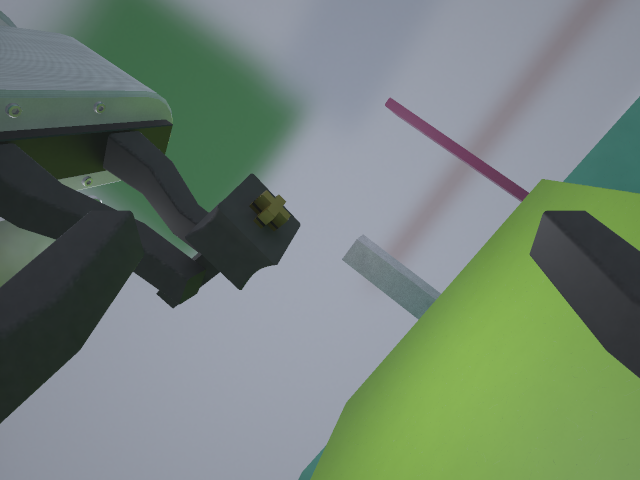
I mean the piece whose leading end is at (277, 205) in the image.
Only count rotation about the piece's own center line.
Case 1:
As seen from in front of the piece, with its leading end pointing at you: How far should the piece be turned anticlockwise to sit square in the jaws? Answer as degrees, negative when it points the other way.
-15

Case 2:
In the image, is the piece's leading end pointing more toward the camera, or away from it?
Toward

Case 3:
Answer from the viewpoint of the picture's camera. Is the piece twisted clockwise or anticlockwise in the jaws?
Anticlockwise

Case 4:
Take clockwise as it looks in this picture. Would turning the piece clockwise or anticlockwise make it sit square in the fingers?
Clockwise

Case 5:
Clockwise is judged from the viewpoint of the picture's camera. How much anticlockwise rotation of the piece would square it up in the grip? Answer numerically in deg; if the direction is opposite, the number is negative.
-15
